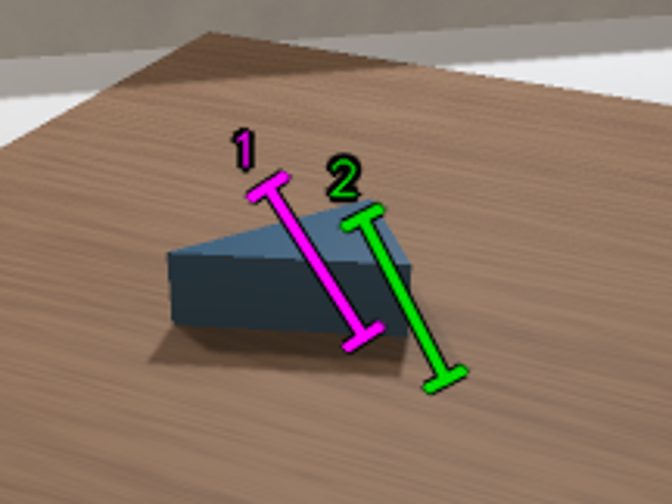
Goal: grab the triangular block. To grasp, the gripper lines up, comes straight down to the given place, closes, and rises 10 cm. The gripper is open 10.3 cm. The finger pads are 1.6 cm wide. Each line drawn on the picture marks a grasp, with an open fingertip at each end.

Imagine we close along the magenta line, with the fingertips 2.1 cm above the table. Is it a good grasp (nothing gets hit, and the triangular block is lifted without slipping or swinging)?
Yes.
